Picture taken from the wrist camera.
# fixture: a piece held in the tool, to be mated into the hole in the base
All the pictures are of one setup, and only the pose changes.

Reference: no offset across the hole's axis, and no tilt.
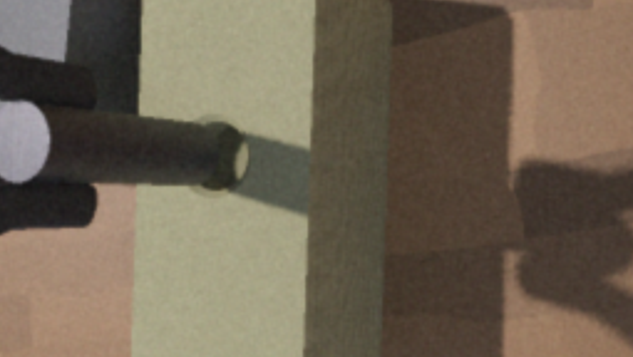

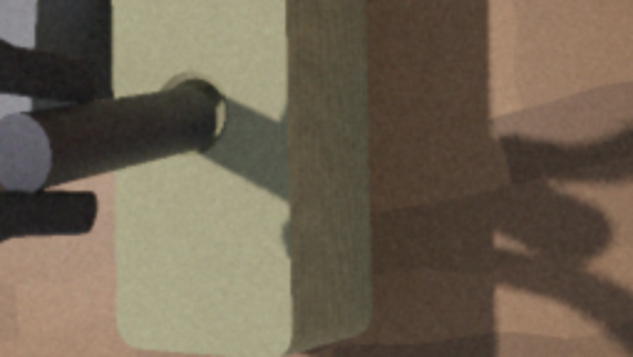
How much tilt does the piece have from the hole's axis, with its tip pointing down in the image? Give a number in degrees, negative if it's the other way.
-9
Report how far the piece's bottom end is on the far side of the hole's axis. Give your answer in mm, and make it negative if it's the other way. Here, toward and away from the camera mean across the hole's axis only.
-2
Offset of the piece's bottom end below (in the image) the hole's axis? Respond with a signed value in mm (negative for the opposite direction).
1
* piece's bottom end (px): (188, 119)
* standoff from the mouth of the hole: 3 mm

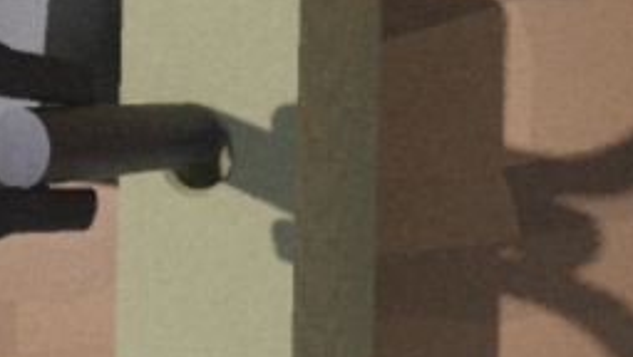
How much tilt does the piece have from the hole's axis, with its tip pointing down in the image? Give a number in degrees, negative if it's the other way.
-5
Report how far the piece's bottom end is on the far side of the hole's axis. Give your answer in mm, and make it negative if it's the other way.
1
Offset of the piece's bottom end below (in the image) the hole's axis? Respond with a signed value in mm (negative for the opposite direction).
-3
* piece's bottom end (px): (190, 134)
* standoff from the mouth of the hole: 1 mm

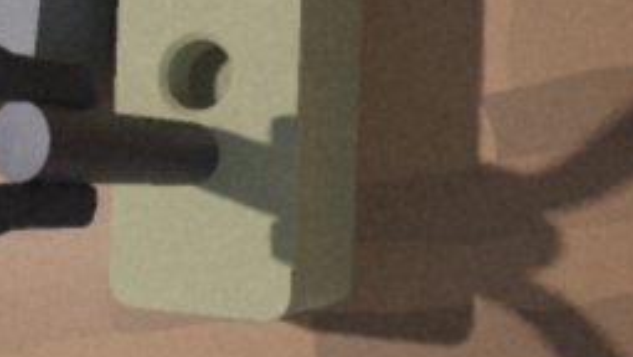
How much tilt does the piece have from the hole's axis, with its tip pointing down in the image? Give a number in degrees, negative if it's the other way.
-1
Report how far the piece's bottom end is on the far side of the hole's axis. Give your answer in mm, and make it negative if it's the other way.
-3
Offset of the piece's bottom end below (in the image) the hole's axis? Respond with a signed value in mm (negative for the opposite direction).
13
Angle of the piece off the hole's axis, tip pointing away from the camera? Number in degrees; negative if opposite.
-6
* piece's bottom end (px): (190, 154)
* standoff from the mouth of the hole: 3 mm

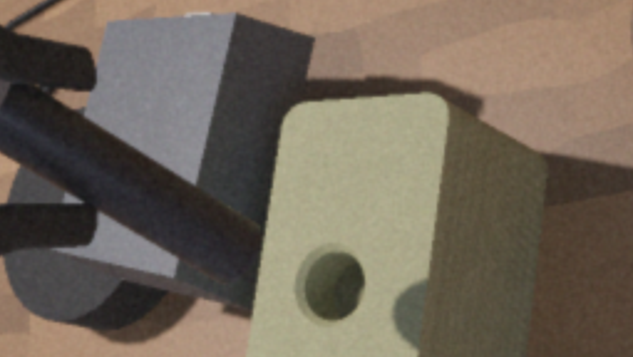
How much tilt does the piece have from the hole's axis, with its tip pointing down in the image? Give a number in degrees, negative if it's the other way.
13
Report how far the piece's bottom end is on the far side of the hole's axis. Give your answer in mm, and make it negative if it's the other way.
-2
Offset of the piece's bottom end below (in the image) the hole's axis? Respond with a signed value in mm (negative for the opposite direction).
-1
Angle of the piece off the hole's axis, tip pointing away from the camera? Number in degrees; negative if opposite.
-20
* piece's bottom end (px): (238, 253)
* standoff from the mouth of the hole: 27 mm
